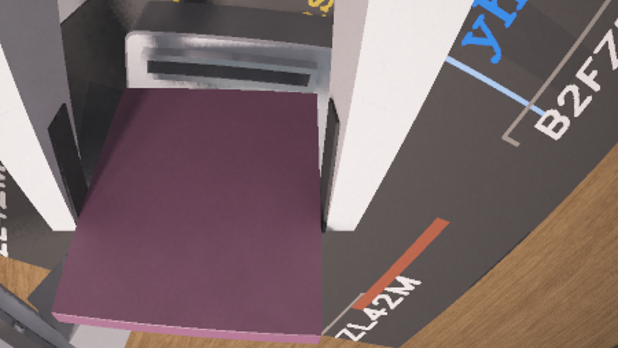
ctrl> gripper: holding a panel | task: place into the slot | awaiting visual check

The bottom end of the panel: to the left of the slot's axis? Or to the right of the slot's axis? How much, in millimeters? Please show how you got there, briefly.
Leading end at [219, 94], slot at [228, 72]
Gap along the axis ≈ 30.9 mm
Pushed straight in, it lands at [224, 52]
Its miss has a component of 5.9 px to the left
Scale that way ≈ 2.58 px/mm
Offset = 5.9 / 2.58 = 2.3 mm
Answer: 2.3 mm left
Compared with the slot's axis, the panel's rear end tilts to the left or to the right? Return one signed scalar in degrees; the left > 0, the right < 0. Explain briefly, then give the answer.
Leading end at [219, 94]
50 mm back along its center line: [197, 220]
If it were straight, that would be at [205, 201]
The difference has a component of 6.1 px to the left
At about 3.91 px/mm, that's 6.1 / 3.91 = 1.6 mm
Its rear end leans asin(1.6 / 50) = 2° that way, so its leading end points to the right
Answer: 2
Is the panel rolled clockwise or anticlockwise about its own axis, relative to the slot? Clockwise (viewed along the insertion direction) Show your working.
Across its leading end, its midline runs from [126, 93] to [316, 99]
Matched to the slot, that would run from [125, 86] to [314, 106]
So it's rolled about 6° anticlockwise
Answer: anticlockwise
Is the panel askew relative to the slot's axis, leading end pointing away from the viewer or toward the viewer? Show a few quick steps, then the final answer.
Leading end at [219, 94]
50 mm back along its center line: [197, 220]
If it were straight, that would be at [205, 201]
The difference has a component of 21.6 px away from the viewer
At about 2.72 px/mm, that's 21.6 / 2.72 = 7.9 mm
Its rear end leans asin(7.9 / 50) = 9° that way, so its leading end points toward the viewer
Answer: toward
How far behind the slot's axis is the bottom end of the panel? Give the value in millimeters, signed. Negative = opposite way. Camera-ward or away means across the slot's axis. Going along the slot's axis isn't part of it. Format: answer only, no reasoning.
-8.6
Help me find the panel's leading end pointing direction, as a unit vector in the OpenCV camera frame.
[0.06, -0.81, 0.59]
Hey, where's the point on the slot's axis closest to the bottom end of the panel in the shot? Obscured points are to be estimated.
[223, 116]
